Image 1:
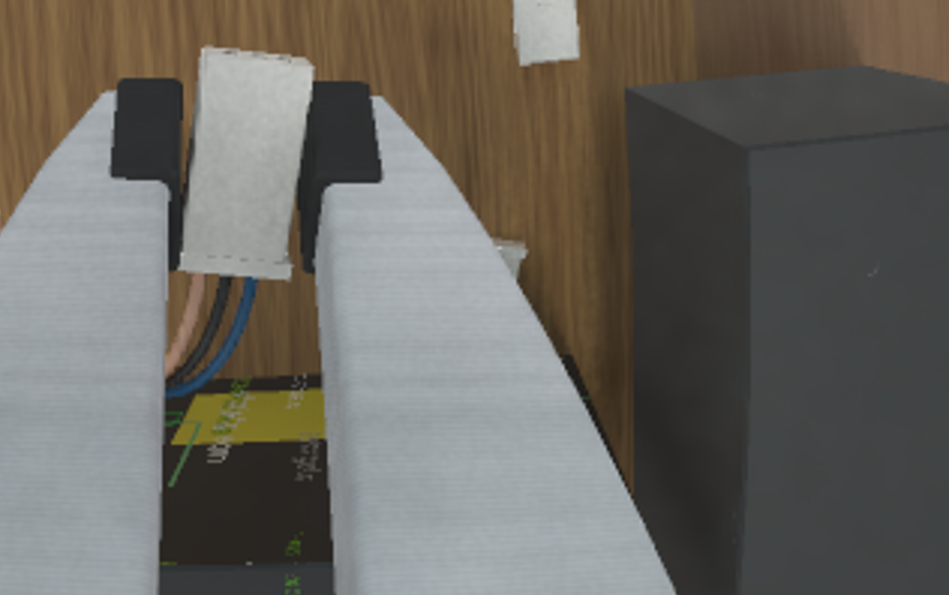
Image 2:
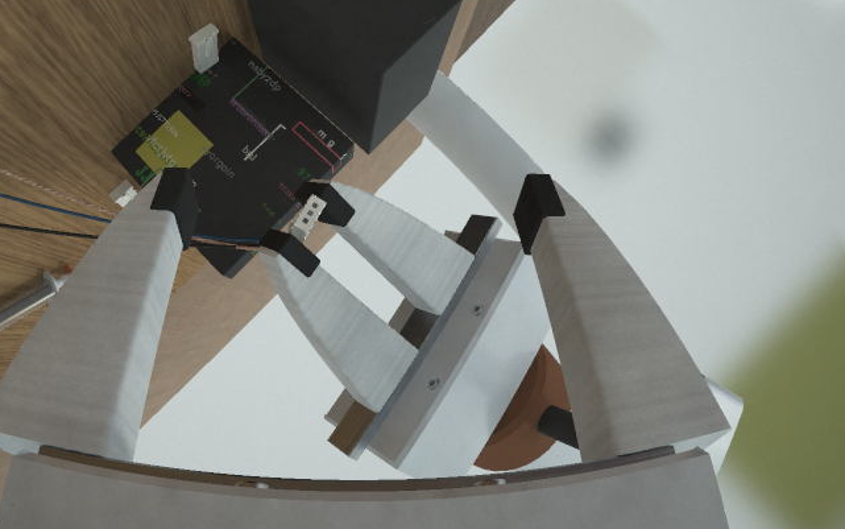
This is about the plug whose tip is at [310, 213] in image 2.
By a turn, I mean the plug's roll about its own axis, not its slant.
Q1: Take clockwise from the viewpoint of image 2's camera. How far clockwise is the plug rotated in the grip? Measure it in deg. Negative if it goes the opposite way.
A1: -5

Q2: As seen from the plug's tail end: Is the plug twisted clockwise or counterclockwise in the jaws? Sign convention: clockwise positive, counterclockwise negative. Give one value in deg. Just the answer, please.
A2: +5

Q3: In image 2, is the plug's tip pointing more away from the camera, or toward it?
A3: toward
